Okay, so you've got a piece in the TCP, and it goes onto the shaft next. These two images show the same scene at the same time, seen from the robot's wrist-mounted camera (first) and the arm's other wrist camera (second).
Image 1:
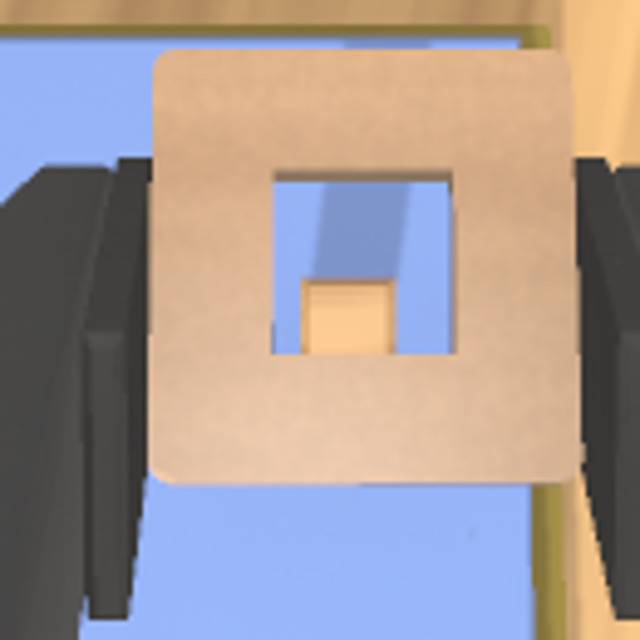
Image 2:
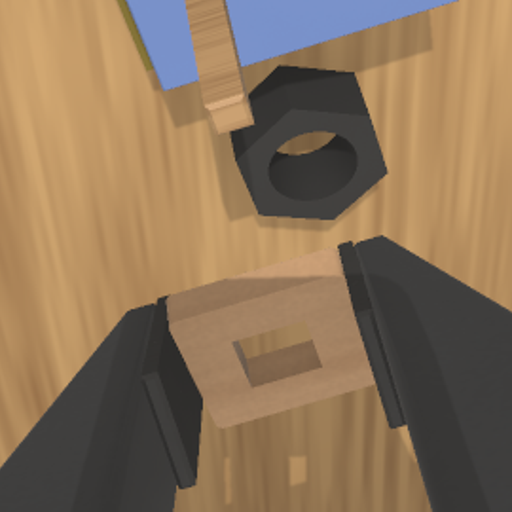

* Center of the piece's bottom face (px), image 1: (361, 270)
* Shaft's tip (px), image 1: (348, 324)
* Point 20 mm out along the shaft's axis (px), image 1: (354, 291)
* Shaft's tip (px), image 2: (230, 117)
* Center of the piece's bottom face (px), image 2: (271, 326)
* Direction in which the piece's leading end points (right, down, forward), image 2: [-0.14, -0.60, 0.79]
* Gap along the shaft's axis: 43 mm
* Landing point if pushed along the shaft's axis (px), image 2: (227, 110)
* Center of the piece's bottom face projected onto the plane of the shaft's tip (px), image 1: (349, 346)

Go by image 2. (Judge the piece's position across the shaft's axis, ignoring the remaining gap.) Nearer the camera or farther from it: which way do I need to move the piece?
Farther from it.

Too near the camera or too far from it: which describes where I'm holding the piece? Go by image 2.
Too near the camera.
